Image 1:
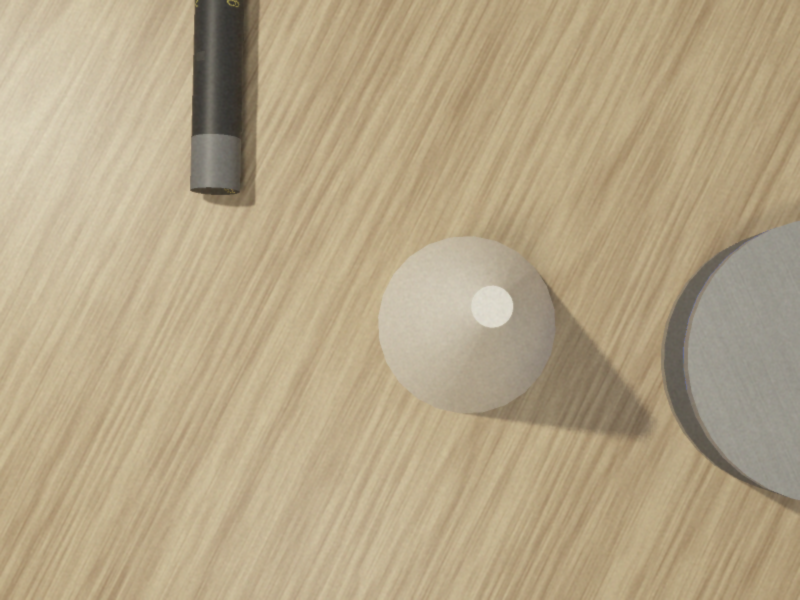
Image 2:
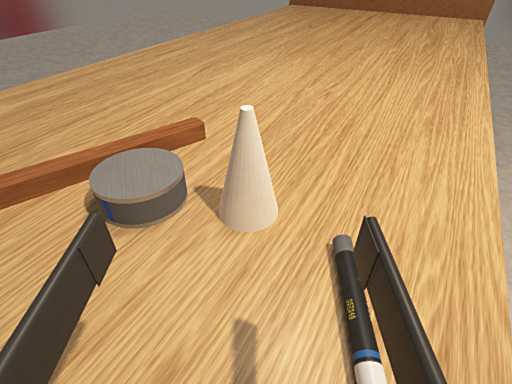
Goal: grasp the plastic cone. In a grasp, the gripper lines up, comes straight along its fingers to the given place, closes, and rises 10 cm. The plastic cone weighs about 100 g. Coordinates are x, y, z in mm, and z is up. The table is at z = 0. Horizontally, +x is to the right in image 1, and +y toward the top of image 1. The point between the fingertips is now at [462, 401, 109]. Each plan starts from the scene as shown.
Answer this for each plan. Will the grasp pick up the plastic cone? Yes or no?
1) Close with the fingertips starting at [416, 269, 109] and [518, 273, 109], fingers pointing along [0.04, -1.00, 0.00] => No
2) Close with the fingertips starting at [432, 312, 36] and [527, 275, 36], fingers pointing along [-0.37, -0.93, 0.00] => No
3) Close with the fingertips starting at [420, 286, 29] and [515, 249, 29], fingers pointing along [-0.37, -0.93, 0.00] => Yes
